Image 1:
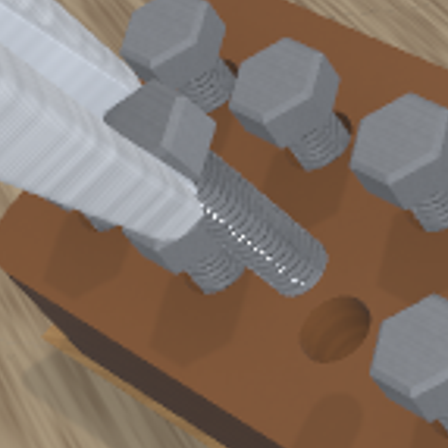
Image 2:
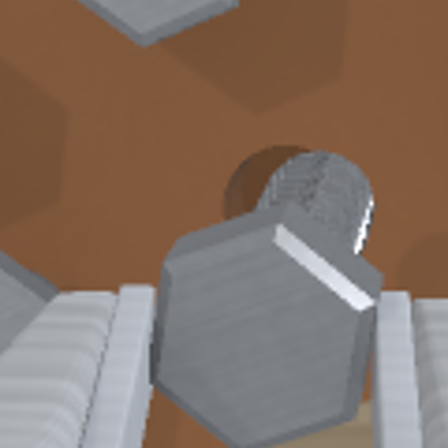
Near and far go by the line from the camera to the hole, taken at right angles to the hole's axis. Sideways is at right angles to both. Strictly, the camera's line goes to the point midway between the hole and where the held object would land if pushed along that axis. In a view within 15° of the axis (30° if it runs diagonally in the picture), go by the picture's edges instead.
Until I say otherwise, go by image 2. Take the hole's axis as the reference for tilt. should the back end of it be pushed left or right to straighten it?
right

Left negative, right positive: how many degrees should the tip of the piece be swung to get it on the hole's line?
-4°

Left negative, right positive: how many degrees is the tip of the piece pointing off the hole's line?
4°

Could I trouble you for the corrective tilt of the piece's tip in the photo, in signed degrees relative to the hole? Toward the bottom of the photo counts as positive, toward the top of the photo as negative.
+10°

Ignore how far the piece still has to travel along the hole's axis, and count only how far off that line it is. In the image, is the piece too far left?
No

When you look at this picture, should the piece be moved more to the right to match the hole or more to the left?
left

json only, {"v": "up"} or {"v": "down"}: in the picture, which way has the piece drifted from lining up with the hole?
{"v": "up"}

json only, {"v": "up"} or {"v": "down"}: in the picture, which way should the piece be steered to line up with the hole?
{"v": "down"}
